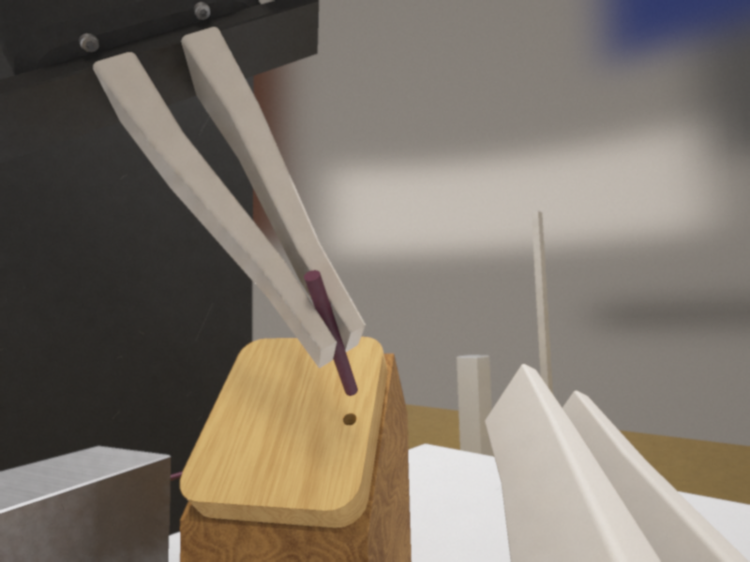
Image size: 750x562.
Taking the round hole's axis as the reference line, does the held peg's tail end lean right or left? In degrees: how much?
0 degrees

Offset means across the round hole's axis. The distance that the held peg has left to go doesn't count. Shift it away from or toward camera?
Away

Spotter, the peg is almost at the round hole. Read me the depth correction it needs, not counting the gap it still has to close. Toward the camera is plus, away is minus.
-7 mm

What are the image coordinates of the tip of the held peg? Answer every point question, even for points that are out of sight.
[351, 390]

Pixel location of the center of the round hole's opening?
[349, 419]

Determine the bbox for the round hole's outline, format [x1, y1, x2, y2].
[342, 413, 356, 425]

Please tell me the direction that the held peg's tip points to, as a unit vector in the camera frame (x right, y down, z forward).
[0.18, 0.76, 0.62]

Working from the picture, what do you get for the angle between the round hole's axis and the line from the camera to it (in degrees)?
36

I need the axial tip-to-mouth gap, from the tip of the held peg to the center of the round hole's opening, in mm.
22

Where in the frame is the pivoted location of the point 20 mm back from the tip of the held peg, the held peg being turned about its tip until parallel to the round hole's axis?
[336, 345]

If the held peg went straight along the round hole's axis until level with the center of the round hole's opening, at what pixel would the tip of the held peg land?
[365, 431]
